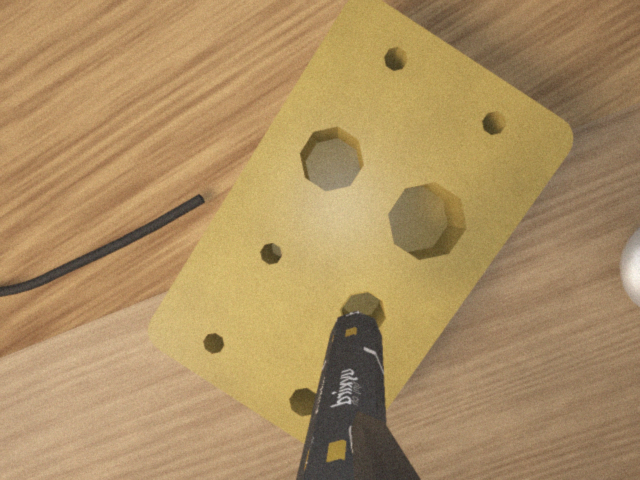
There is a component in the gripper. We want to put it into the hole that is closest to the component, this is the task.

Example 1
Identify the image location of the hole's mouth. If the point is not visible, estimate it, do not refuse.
x=363, y=314
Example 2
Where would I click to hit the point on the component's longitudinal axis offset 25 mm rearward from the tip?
x=352, y=368
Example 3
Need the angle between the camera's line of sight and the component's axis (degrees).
26
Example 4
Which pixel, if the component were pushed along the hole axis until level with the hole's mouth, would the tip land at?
x=352, y=307
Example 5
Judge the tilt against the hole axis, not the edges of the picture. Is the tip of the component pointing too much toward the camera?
Yes
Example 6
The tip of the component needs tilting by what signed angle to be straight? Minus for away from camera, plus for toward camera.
-7°
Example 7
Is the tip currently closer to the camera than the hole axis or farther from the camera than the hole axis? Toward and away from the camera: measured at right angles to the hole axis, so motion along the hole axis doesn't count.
closer
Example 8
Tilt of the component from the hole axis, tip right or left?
right
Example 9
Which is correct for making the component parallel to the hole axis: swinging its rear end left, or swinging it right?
right
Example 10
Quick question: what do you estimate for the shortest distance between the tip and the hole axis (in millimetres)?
6.3
